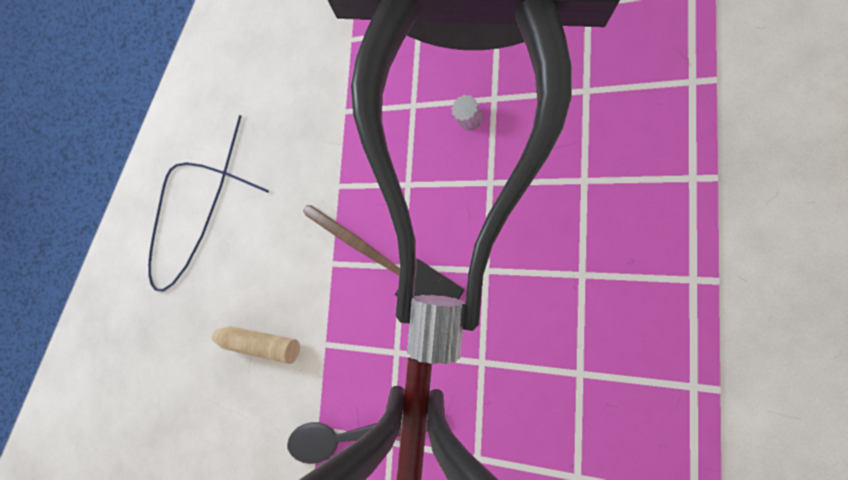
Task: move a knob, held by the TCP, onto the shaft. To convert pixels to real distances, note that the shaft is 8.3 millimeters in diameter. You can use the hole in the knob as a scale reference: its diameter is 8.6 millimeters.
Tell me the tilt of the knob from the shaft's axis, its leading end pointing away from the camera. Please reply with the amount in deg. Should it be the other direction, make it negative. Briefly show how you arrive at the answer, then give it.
Leading end at (433,355)
10 mm back along its center line: (436,325)
If it were straight, that would be at (436,324)
The difference has a component of 0.4 px towards the camera
At about 0.48 px/mm, that's 0.4 / 0.48 = 0.8 mm
Its tail end leans asin(0.8 / 10) = 5° that way, so its leading end points away from the camera
Answer: 5

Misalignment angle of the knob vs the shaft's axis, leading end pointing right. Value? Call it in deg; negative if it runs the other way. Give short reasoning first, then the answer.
Leading end at (433,355)
10 mm back along its center line: (436,325)
If it were straight, that would be at (436,324)
The difference has a component of 0.1 px left
At about 3.05 px/mm, that's 0.1 / 3.05 = 0.0 mm
Its tail end leans asin(0.0 / 10) = 0° that way
Answer: 0

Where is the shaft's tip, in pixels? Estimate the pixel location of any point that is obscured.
(420,359)

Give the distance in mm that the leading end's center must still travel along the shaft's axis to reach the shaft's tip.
1.9 mm

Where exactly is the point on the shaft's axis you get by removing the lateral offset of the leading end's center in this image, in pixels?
(420,354)

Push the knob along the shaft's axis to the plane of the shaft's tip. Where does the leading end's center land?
(433,360)
